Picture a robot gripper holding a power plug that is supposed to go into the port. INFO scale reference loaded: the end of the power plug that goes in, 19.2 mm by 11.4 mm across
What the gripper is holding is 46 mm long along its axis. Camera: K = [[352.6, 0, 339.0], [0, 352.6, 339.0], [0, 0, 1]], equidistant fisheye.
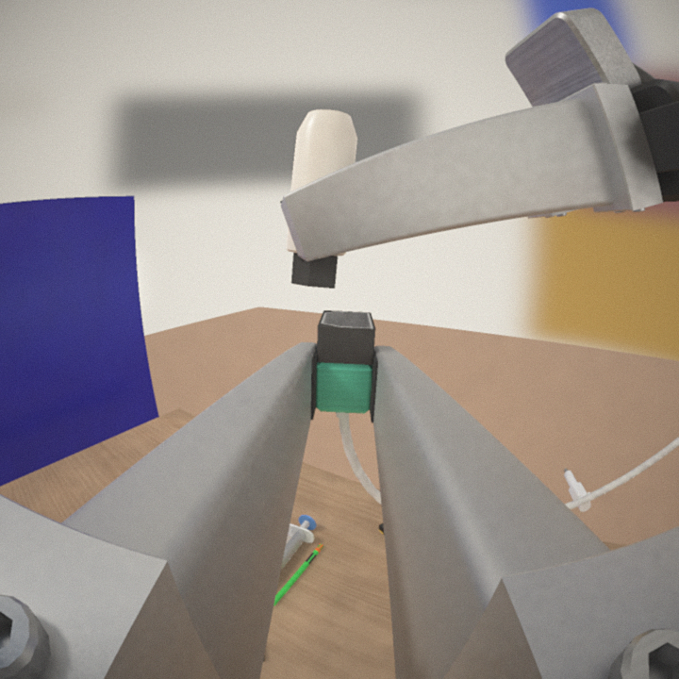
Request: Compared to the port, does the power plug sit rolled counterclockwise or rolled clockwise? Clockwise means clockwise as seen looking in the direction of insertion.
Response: Counterclockwise
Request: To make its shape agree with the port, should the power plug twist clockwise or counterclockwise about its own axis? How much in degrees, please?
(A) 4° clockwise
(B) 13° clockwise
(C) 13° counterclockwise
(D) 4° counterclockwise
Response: A
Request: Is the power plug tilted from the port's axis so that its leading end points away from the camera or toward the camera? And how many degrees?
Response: Away, 2°
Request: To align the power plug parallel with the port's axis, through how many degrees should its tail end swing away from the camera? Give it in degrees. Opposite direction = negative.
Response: 2
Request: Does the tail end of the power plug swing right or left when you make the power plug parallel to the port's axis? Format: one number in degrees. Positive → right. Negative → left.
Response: -3
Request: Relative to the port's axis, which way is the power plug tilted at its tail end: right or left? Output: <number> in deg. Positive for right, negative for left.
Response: 3
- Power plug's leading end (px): [313, 281]
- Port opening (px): [346, 318]
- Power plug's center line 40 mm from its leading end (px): [326, 140]
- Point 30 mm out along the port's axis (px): [351, 209]
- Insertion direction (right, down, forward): [-0.04, 0.96, 0.27]
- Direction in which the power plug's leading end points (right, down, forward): [-0.09, 0.95, 0.29]
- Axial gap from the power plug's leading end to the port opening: 10 mm
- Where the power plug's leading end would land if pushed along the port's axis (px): [312, 315]
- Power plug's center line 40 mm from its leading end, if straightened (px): [319, 141]
